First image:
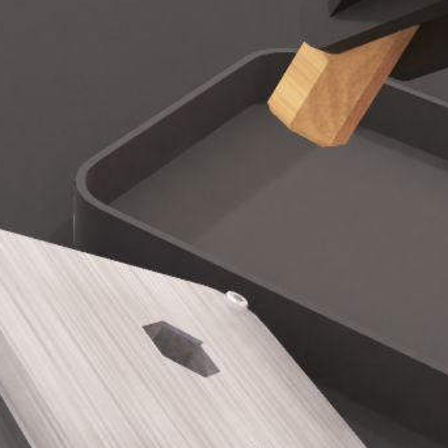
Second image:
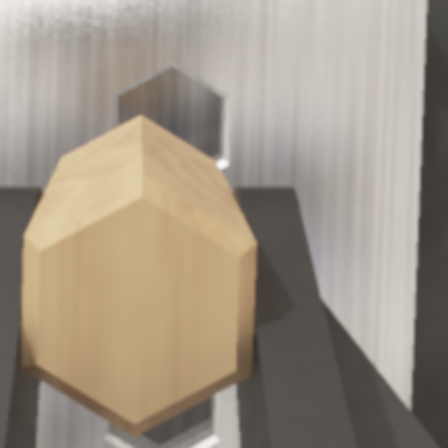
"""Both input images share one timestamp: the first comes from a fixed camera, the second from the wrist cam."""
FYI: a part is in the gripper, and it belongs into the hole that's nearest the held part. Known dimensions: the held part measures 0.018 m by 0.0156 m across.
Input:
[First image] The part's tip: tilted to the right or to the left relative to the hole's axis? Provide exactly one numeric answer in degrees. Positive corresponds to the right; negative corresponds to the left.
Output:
0

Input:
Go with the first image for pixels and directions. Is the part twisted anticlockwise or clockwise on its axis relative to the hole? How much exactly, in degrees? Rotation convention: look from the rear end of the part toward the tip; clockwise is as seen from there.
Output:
0°

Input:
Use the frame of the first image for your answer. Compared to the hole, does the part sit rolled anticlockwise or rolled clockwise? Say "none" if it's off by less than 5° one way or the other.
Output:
none

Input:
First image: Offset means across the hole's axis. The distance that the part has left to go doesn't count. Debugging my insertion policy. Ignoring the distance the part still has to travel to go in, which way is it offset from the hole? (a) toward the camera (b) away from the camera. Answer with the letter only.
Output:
a

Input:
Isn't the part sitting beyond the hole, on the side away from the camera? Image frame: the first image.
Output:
No
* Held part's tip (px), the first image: (303,128)
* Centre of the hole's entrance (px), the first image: (183,348)
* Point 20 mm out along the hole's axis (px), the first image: (231,272)
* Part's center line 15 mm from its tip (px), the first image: (342,65)
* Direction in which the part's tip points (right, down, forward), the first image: [-0.47, 0.84, 0.27]
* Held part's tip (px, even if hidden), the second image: (138,202)
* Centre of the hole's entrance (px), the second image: (170,128)
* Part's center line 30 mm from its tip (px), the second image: (138,277)
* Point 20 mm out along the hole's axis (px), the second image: (176,146)
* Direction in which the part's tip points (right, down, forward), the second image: [0.00, -0.04, 1.00]
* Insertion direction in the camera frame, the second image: [-0.01, -0.05, 1.00]
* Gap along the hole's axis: 55.3 mm
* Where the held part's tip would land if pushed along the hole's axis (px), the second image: (136,133)
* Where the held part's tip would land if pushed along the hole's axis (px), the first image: (167,346)

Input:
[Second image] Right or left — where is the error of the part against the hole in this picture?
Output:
Left
